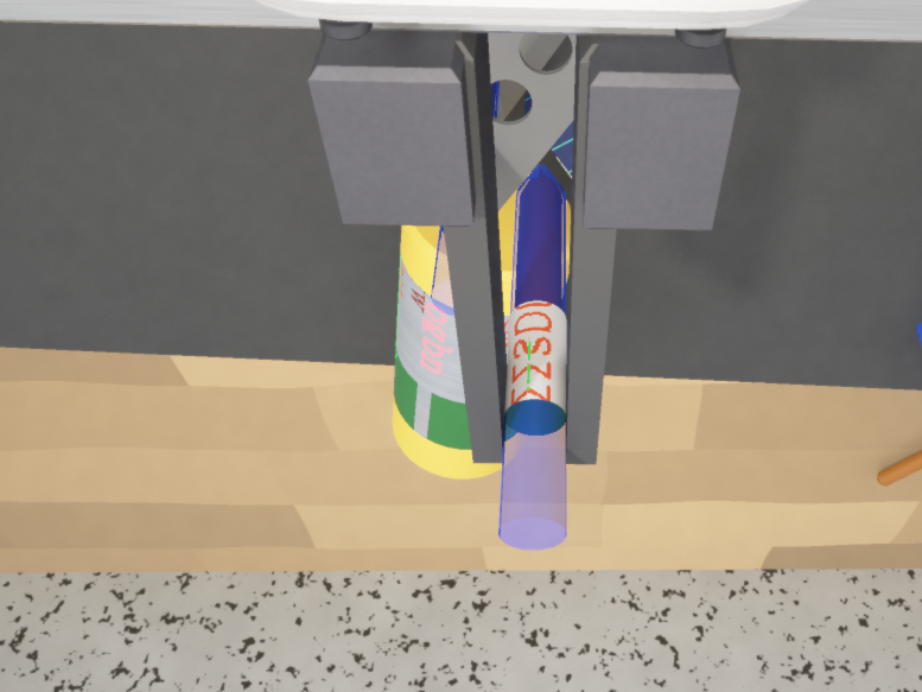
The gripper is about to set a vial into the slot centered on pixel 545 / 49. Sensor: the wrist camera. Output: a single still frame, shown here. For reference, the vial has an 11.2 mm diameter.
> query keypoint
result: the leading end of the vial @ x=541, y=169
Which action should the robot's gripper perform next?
Shift the vial 17.0 mm to the near side. Then push it straight in.
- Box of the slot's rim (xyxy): [519, 23, 572, 74]
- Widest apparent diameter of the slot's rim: 54 px
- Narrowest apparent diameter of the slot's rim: 50 px
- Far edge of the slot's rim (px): x=545, y=74
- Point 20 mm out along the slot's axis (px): x=544, y=100
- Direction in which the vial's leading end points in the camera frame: [-0.01, -0.81, 0.59]
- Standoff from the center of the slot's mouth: 21.0 mm
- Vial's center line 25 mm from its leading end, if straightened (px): x=539, y=242
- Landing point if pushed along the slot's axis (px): x=543, y=115
